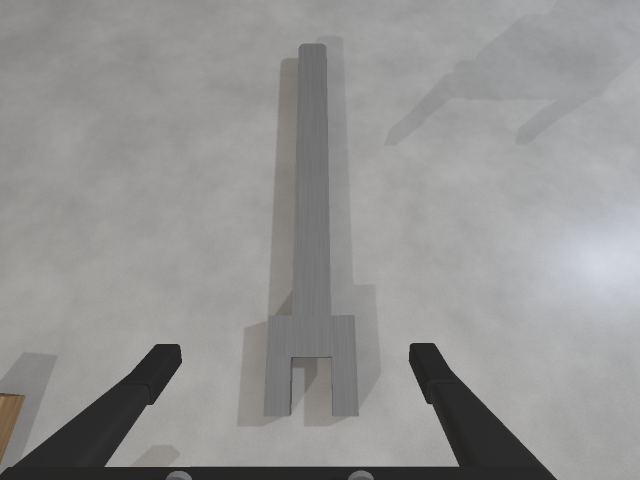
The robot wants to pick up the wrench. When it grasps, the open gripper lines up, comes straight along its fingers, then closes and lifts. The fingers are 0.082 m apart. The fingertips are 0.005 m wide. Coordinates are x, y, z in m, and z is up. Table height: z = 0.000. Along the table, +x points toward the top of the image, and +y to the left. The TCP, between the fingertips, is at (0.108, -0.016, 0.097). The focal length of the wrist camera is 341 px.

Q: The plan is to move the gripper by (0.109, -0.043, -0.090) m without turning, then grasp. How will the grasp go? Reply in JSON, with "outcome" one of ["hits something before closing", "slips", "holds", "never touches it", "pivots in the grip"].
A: {"outcome": "hits something before closing"}
